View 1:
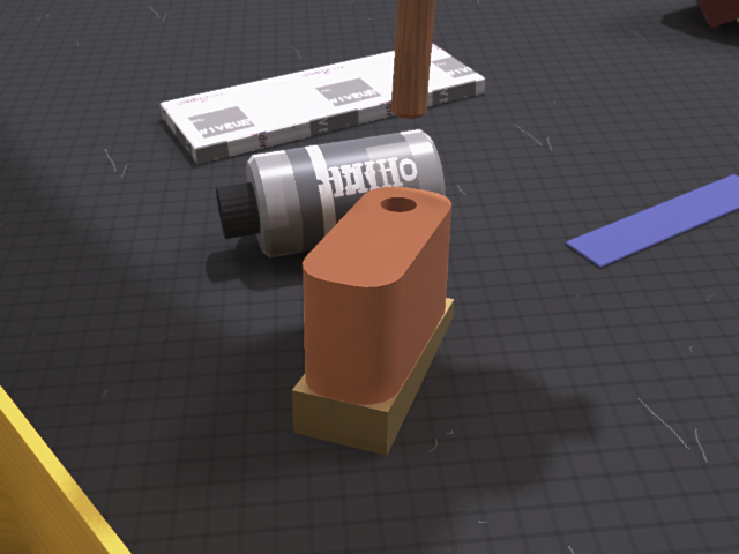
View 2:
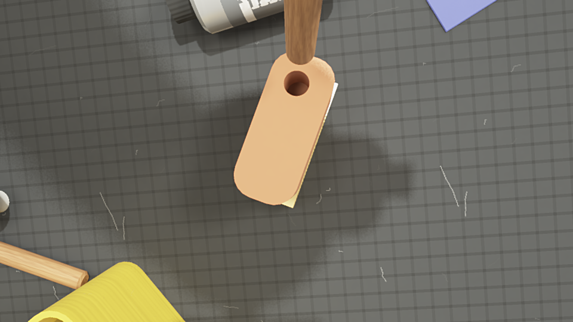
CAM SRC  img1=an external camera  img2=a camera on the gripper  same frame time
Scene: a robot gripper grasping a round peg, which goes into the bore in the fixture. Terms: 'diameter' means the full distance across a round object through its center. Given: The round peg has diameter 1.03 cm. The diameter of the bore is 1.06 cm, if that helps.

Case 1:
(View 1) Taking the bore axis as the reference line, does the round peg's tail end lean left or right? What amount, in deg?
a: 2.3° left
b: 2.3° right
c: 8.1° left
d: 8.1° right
b
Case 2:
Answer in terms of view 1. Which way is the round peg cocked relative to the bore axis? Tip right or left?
Left
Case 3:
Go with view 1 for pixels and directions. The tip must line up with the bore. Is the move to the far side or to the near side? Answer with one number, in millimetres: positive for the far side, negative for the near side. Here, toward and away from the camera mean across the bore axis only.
-6.0
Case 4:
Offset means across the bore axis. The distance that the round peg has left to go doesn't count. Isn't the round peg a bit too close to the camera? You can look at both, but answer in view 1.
No
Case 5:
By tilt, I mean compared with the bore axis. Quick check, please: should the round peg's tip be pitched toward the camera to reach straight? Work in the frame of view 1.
No
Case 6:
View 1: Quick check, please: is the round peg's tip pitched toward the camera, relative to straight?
Yes
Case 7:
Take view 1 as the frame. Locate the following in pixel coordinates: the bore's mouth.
(398, 204)
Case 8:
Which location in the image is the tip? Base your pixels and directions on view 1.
(408, 115)
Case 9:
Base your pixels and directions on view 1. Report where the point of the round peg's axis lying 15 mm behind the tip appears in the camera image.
(412, 62)
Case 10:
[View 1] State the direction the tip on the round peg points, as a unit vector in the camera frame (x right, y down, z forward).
[-0.06, 0.90, 0.43]
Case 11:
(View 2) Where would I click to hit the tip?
(300, 52)
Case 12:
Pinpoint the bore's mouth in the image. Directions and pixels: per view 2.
(296, 83)
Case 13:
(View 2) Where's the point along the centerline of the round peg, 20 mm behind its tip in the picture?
(301, 31)
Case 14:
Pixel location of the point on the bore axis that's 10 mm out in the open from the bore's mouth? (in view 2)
(295, 78)
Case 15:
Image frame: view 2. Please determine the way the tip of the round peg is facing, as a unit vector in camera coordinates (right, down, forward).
[0.01, 0.10, 1.00]
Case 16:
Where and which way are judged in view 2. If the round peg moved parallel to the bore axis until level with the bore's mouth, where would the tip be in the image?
(301, 68)
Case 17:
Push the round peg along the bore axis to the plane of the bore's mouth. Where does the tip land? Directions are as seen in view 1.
(405, 196)
